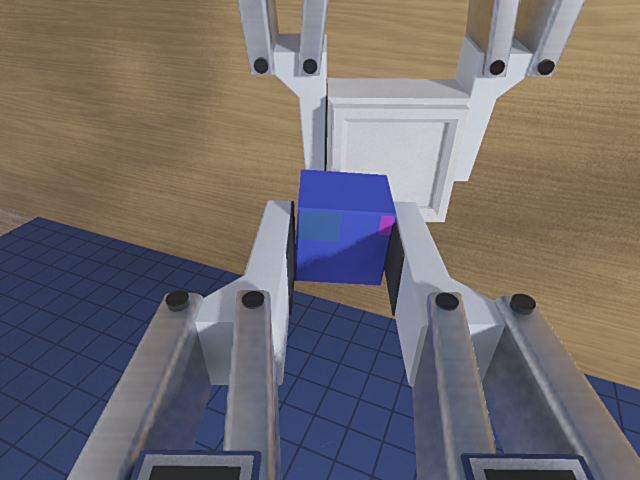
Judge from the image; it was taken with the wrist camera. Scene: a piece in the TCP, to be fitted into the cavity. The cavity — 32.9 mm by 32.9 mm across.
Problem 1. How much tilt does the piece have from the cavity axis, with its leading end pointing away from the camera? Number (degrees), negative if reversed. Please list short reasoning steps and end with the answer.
If it were straight, the piece would be seen about 33° from end-on
It's seen about 33° from end-on
Its tail end leans 33 - 33 = 0°
Answer: 0
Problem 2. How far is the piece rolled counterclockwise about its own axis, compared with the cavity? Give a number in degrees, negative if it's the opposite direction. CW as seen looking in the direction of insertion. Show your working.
Across its leading end, its midline runs from (301, 204) to (378, 209)
Matched to the cavity, that would run from (301, 207) to (378, 207)
So it's rolled about 4° clockwise
Answer: -4
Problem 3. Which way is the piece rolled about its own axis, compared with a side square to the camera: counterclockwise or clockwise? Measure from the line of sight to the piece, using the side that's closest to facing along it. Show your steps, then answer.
Across its leading end, its midline runs from (301, 204) to (378, 209)
Square to the camera, that would run from (301, 209) to (378, 204)
So it's rolled about 8° clockwise
Answer: clockwise
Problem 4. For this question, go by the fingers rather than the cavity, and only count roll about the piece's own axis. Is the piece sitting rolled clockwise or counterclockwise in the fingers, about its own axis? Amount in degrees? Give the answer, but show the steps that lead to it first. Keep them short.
Across its leading end, its midline runs from (301, 204) to (378, 209)
Square in the fingers, that would run from (301, 207) to (378, 207)
So it's rolled about 4° clockwise
Answer: 4 deg clockwise
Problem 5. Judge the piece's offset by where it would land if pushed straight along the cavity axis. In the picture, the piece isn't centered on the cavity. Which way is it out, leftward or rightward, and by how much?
Leftward, 19.3 mm
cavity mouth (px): (393, 170)
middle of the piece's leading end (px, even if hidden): (339, 207)
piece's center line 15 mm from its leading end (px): (341, 235)
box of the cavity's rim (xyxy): [343, 124, 451, 211]
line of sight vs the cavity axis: 29 deg
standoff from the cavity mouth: 17.1 mm
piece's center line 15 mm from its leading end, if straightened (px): (341, 235)
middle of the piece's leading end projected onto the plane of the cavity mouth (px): (338, 180)
